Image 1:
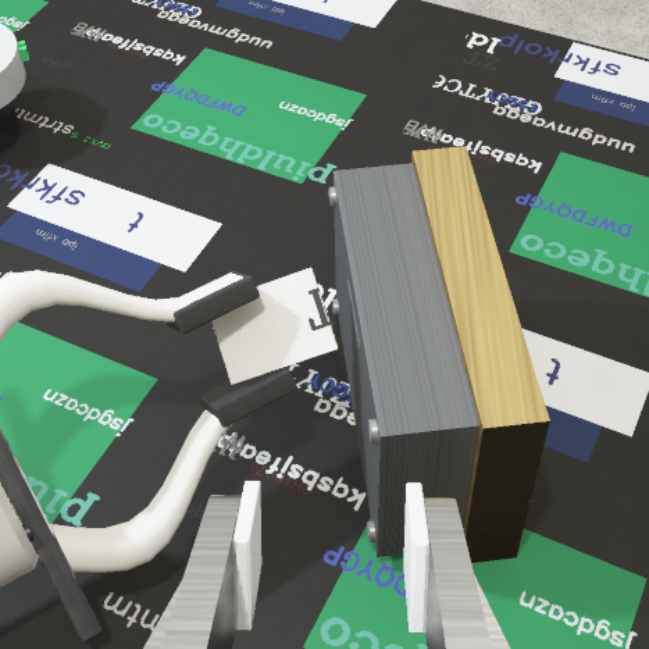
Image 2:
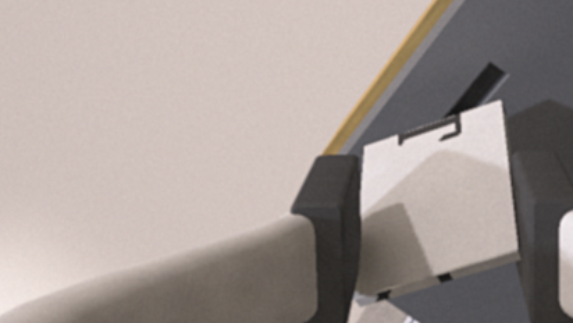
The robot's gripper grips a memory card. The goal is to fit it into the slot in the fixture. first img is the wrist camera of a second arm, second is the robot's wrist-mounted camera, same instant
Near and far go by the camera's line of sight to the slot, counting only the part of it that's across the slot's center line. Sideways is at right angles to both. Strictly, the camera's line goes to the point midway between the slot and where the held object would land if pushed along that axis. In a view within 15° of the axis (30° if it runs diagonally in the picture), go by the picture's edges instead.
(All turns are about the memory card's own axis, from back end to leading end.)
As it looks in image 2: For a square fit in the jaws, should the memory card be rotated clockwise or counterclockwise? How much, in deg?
22° clockwise
